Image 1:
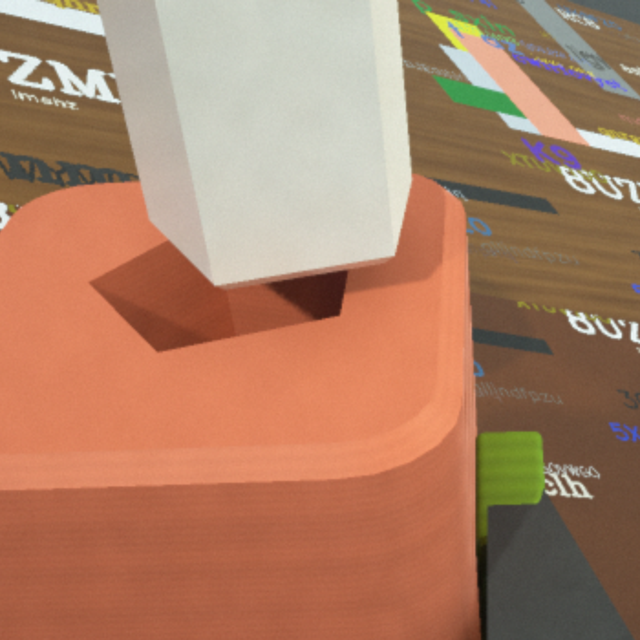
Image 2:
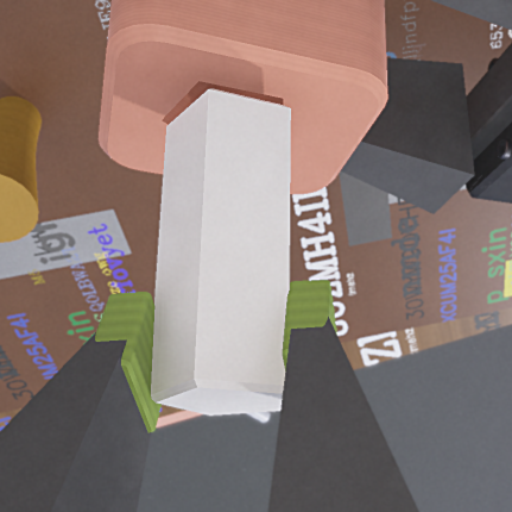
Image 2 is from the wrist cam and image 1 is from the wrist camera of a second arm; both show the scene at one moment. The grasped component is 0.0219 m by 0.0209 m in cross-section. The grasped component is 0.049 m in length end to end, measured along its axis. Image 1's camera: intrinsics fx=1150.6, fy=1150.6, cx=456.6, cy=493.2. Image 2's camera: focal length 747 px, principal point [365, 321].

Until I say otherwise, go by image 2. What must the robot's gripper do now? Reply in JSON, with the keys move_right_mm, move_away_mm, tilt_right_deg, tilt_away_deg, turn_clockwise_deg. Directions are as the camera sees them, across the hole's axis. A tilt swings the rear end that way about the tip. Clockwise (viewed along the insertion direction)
{"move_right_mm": -1.0, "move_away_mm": 5.5, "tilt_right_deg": 0, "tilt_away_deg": 0, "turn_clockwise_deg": -3}
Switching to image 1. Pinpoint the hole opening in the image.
[231, 276]
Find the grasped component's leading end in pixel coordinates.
[290, 229]
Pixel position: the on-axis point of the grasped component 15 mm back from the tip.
[260, 40]
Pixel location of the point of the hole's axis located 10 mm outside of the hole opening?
[208, 162]
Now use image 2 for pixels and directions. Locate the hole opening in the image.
[229, 121]
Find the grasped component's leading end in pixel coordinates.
[235, 124]
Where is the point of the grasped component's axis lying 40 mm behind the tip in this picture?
[227, 348]
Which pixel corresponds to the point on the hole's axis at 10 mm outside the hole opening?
[228, 170]
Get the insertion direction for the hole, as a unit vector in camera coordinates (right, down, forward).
[-0.02, -0.95, 0.31]
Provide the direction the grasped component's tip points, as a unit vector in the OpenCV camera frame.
[-0.02, -0.95, 0.31]
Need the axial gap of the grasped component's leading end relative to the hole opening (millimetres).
4.0 mm
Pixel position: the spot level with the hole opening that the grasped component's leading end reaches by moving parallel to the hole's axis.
[236, 103]
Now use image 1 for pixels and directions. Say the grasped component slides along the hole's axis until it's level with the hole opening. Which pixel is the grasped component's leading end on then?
[297, 273]
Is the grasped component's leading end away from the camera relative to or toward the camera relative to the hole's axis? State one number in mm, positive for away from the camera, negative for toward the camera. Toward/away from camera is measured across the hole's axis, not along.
-1.2
